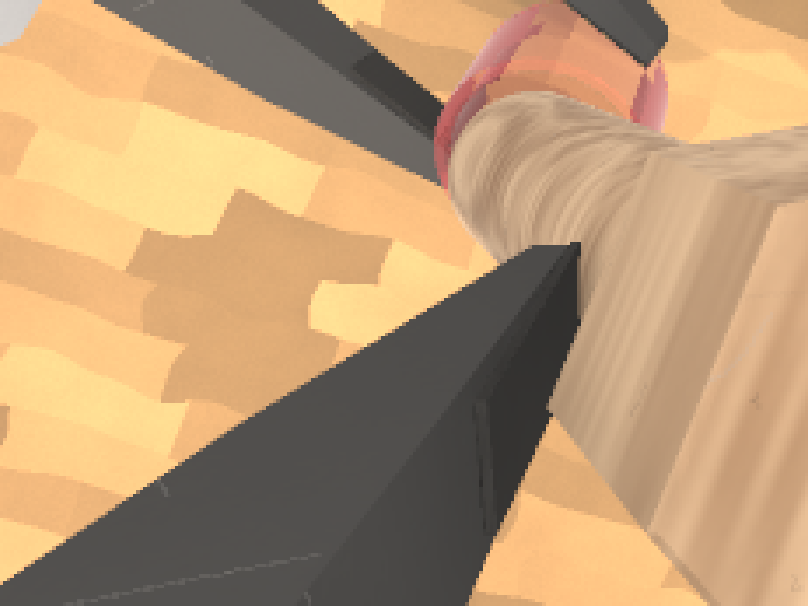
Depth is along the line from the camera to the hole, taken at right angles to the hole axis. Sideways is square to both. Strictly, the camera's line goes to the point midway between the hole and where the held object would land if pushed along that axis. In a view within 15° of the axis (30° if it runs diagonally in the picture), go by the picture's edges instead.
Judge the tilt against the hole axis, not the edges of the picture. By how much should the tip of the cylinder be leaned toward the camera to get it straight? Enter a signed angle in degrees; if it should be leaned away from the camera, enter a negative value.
25°
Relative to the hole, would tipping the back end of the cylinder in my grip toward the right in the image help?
No
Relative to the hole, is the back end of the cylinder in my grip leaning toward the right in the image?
Yes
